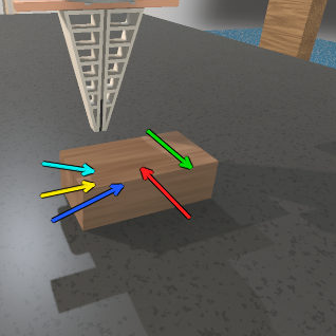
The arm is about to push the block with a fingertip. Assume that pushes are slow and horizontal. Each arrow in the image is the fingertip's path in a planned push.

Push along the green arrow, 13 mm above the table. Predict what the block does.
It slides, and turns clockwise by about 25° (seen from above).
